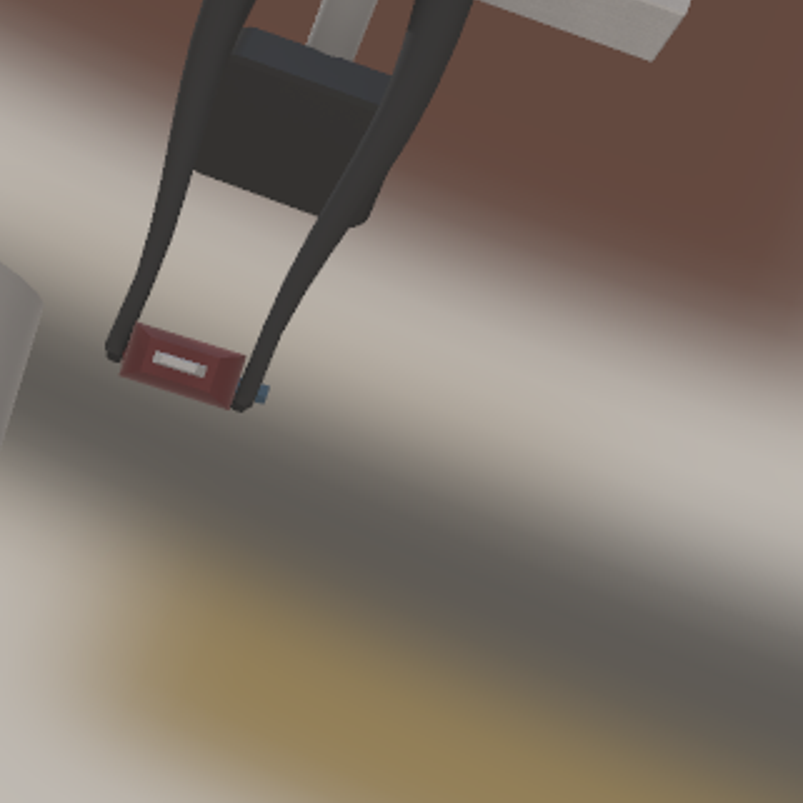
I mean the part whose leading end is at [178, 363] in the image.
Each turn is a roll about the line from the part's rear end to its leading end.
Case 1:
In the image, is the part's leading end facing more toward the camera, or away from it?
toward
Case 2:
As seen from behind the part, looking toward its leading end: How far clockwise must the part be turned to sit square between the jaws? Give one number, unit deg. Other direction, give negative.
-5
